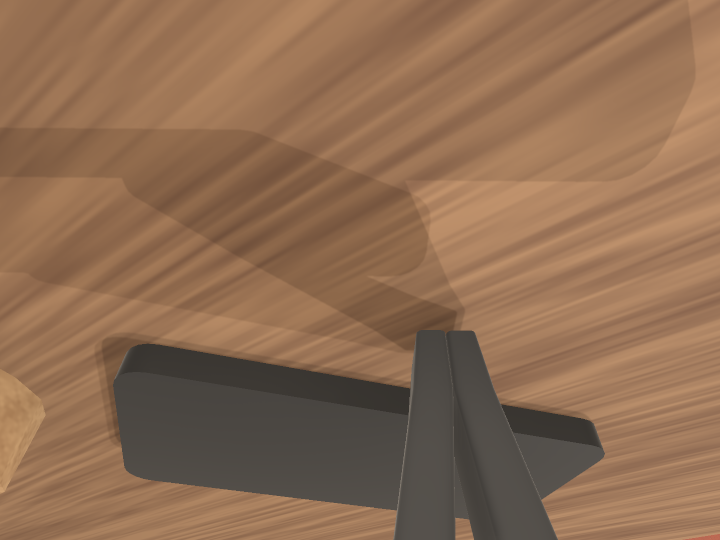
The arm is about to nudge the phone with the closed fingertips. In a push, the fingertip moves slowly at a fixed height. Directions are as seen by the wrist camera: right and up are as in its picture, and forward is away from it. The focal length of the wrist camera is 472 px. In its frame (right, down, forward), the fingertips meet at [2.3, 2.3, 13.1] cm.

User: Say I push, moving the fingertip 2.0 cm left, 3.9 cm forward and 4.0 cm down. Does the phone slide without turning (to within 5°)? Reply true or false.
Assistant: true

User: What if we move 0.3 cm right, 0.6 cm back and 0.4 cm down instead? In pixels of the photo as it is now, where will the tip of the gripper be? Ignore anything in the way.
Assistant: [455, 371]

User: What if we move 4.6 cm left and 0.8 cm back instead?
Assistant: [269, 358]

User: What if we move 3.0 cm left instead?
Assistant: [334, 352]
